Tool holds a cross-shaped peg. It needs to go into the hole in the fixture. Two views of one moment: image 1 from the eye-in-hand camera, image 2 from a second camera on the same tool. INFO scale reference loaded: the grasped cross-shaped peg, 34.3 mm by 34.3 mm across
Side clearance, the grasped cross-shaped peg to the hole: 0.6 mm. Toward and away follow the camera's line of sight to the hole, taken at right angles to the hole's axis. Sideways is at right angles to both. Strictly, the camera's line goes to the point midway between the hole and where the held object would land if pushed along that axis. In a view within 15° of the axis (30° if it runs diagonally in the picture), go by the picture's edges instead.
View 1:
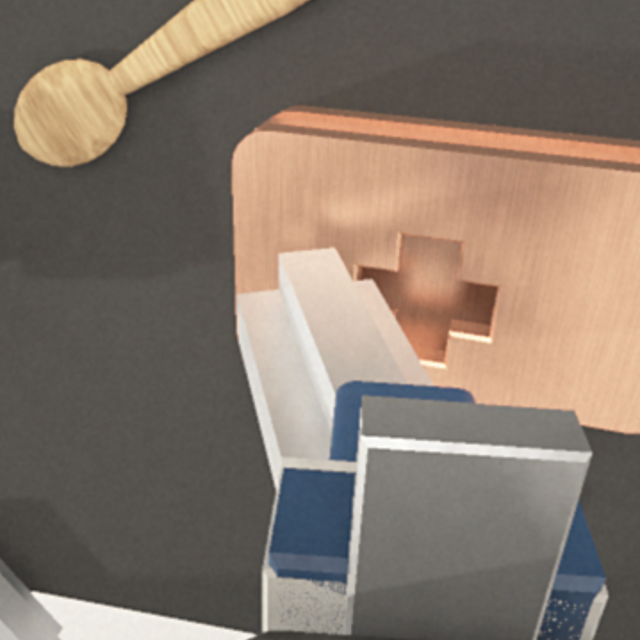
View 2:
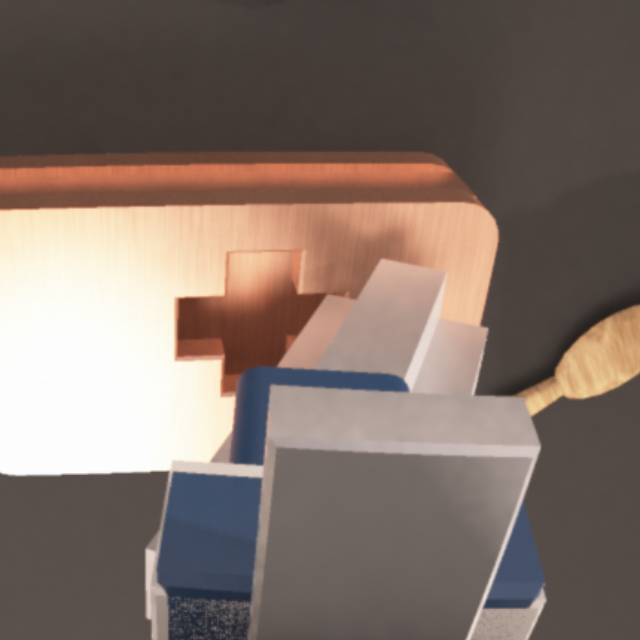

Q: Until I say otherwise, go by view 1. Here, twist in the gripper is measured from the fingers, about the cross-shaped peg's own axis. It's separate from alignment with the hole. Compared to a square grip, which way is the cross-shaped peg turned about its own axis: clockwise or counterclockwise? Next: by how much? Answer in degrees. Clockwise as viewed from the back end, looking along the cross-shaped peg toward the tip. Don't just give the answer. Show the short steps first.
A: Across its tip, its midline runs from [237, 317] to [370, 301]
Square in the fingers, that would run from [237, 316] to [370, 302]
So it's rolled about 1° counterclockwise
Final answer: Counterclockwise, 1 degree
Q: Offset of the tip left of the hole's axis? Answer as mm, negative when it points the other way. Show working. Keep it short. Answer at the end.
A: Tip at [305, 309], hole at [423, 303]
Gap along the axis ≈ 9.6 mm
Pushed straight in, it lands at [315, 292]
Its miss has a component of 103.2 px left
Scale that way ≈ 3.85 px/mm
Offset = 103.2 / 3.85 = 26.8 mm
Final answer: 26.8
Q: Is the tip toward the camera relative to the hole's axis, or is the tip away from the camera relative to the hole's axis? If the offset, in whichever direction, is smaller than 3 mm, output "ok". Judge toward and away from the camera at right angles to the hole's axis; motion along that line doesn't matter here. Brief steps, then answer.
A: View 1: tip at [305, 309], hole at [423, 303]
View 2: tip at [402, 339], hole at [261, 327]
Let g be the gap along the axis, d the offset away from view 1's camera, and s the offset to the right in view 1
s ≈ -26.8 mm
In view 1 it looks 9.2 mm out along the axis: 0.49 g + 0.86 d + 0.14 s = 9.2
In view 2 it looks 10.9 mm out along the axis: 0.57 g - 0.69 d - 0.45 s = 10.9
Solving: g = 9.6 mm, d = 9.6 mm
Final answer: Away
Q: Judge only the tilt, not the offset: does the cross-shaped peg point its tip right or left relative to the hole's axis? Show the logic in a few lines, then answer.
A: Tip at [305, 309]
20 mm back along its center line: [325, 358]
If it were straight, that would be at [281, 351]
The difference has a component of 43.4 px right
At about 4.38 px/mm, that's 43.4 / 4.38 = 9.9 mm
Its back end leans asin(9.9 / 20) = 30° that way, so its tip points left
Final answer: Left
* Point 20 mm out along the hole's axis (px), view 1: [411, 344]
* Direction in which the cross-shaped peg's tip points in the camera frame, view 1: [-0.26, -0.55, 0.79]
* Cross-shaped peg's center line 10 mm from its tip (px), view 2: [392, 361]
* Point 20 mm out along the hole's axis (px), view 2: [277, 384]
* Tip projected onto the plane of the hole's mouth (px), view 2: [389, 315]
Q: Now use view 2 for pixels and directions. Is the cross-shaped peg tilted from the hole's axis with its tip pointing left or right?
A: Right
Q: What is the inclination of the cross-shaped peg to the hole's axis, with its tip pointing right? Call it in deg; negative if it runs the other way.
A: 24
